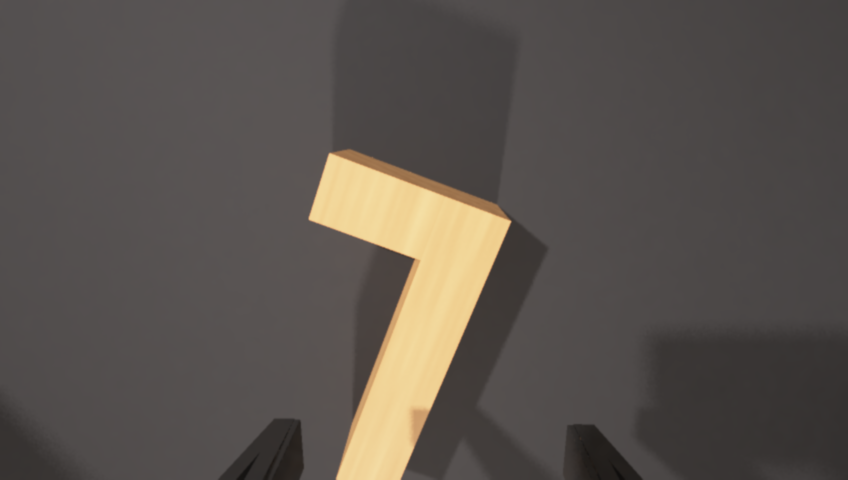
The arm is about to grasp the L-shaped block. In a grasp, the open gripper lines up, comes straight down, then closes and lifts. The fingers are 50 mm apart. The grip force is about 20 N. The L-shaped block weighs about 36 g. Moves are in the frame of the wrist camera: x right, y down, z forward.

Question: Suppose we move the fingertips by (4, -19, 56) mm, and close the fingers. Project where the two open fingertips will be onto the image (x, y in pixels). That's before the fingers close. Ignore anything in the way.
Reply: (362, 302) and (520, 304)

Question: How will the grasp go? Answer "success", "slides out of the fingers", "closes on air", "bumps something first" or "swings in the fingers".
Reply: success
